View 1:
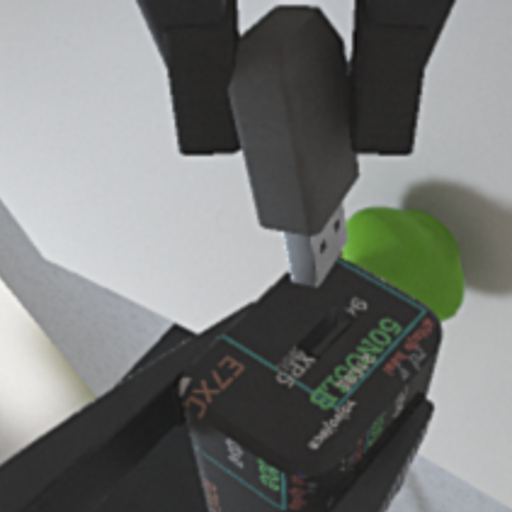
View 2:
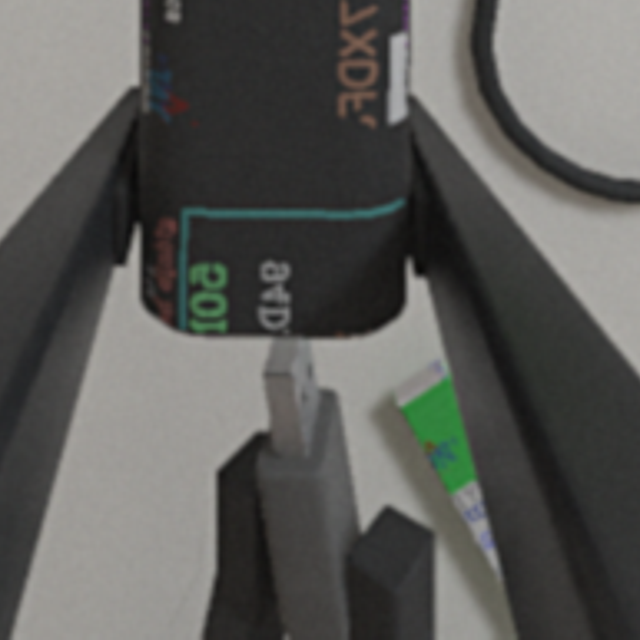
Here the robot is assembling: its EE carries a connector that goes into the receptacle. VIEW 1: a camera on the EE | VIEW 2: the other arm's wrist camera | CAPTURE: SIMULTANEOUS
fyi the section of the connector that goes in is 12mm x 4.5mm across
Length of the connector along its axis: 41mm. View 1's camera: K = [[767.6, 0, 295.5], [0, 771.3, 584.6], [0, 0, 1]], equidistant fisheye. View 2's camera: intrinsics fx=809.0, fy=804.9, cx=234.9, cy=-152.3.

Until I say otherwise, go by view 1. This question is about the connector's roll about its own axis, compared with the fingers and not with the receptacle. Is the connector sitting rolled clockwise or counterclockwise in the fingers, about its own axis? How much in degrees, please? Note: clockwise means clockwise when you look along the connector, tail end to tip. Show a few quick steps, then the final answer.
Across its tip, its midline runs from x=307, y=258 to x=334, y=263
Square in the fingers, that would run from x=306, y=262 to x=335, y=259
So it's rolled about 25° clockwise
Answer: clockwise, 25°
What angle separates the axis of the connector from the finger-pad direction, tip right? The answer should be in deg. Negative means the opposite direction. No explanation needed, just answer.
+8
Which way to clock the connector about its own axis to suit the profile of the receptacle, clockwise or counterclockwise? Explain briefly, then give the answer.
Across its tip, its midline runs from x=307, y=258 to x=334, y=263
Matched to the receptacle, that would run from x=309, y=256 to x=332, y=265
So it's rolled about 13° counterclockwise
Answer: clockwise
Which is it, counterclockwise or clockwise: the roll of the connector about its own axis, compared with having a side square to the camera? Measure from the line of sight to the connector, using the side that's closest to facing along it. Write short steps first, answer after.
Across its tip, its midline runs from x=307, y=258 to x=334, y=263
Square to the camera, that would run from x=306, y=263 to x=335, y=259
So it's rolled about 29° clockwise
Answer: clockwise
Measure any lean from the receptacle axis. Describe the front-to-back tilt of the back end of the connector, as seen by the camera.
Leaning away from the camera
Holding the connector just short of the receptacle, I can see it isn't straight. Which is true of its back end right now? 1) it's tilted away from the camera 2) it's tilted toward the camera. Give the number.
1
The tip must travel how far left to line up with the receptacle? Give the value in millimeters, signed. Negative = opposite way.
-1.6
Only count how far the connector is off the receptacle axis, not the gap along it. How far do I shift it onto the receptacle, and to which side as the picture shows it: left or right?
1.6 mm to the right
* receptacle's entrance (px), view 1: x=327, y=332
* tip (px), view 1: x=320, y=261
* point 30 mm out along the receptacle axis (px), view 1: x=334, y=204
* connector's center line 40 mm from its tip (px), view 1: x=281, y=29
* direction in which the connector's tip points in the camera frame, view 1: [0.14, 0.42, 0.89]
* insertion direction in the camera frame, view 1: [0.00, 0.33, 0.94]
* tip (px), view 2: x=285, y=345
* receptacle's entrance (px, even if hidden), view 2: x=272, y=230
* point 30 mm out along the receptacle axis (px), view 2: x=270, y=436
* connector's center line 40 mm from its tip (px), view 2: x=331, y=615
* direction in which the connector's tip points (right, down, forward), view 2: [-0.17, -0.99, -0.02]
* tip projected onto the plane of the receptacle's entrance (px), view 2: x=286, y=230
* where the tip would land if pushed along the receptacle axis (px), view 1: x=318, y=326
